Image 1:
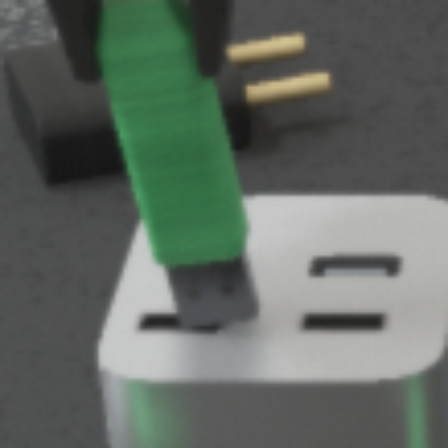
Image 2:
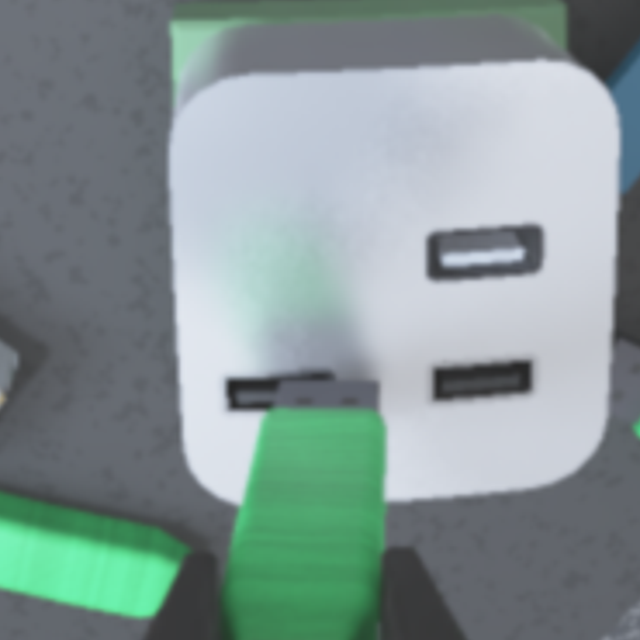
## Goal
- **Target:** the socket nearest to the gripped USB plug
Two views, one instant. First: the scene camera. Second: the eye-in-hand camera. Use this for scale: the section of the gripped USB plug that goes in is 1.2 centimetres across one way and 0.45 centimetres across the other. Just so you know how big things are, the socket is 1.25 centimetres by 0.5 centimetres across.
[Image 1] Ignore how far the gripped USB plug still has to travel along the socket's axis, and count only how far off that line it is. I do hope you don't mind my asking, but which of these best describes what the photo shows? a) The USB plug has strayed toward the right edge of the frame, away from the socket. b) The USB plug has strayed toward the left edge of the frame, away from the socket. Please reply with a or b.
a

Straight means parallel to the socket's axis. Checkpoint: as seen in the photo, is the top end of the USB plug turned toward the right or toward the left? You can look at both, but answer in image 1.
left

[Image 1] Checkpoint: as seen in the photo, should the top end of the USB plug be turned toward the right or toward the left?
right

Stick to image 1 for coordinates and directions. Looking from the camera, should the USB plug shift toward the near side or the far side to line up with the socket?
Far side
